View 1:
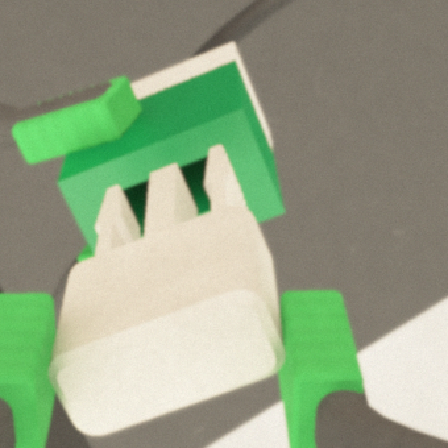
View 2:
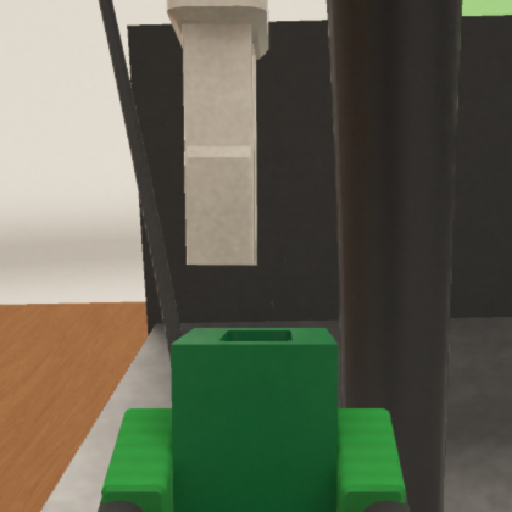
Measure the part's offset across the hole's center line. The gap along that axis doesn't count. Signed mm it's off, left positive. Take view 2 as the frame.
3.7 mm
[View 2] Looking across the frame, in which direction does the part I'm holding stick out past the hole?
To the left.
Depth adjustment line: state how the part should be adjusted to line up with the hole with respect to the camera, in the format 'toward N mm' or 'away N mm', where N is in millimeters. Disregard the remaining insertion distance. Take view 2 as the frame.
toward 2.2 mm
